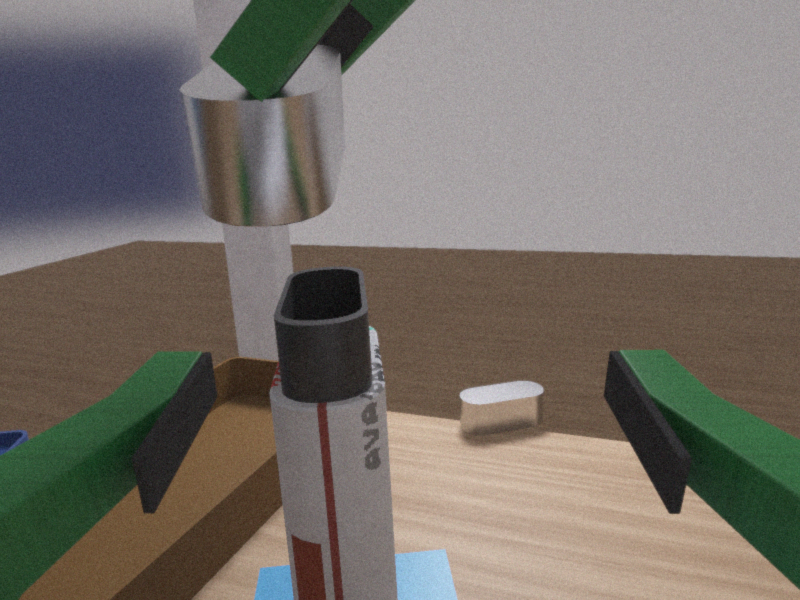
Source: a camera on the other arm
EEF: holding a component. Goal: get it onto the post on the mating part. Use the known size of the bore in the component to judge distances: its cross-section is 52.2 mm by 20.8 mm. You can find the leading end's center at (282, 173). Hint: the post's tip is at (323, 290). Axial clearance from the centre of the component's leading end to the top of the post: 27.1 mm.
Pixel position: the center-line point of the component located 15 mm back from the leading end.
(274, 104)
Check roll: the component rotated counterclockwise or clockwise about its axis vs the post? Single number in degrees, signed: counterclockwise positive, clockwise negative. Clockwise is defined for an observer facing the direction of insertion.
-5
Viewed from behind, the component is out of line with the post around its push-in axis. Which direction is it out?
Clockwise
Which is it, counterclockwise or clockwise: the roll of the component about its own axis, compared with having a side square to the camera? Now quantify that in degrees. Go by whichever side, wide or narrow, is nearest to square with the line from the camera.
clockwise, 11°
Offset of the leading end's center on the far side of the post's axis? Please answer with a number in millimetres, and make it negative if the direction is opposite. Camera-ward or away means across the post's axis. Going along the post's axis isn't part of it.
2.3
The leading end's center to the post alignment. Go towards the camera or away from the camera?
towards
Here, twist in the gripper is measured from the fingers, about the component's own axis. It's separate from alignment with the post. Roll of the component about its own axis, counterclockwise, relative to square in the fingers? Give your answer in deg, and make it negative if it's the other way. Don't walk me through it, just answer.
-5
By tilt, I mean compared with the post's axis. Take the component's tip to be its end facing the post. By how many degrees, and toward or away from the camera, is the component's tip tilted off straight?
16 degrees, away from the camera.
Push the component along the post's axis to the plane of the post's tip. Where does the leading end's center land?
(294, 291)
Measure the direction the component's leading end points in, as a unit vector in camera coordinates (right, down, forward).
[0.01, 0.85, 0.52]
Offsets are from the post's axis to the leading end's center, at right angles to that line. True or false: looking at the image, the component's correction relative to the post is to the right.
True
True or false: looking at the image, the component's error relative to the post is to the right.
False
